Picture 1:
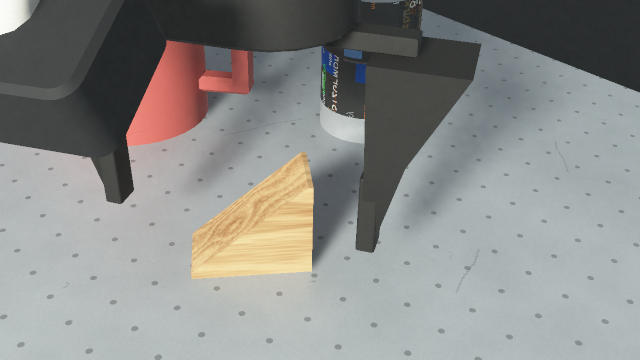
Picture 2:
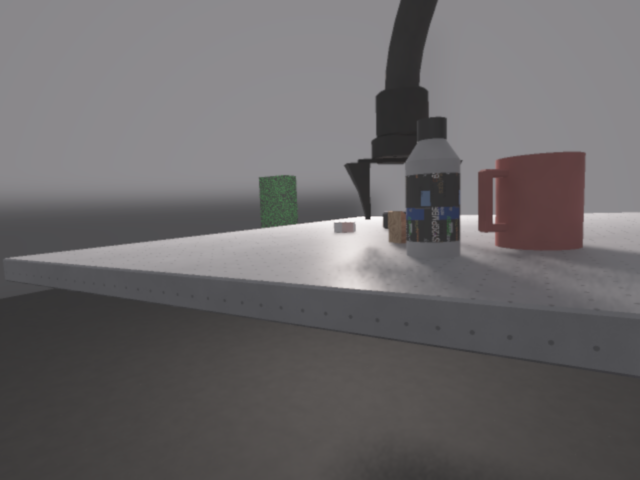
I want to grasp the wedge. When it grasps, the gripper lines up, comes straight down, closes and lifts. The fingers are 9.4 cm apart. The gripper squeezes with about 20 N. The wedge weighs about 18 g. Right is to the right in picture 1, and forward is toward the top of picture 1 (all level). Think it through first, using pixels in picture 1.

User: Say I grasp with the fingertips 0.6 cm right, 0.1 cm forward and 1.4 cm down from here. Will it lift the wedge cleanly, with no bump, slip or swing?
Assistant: Open fingertips: (147, 224) and (370, 268)
Their height above the table: 1.7 cm
Way in: clear.
The fingers overlap it by 1.1 cm from their tips.
They meet a corner or a slope.
That's too steep for friction to hold.
Answer: No.
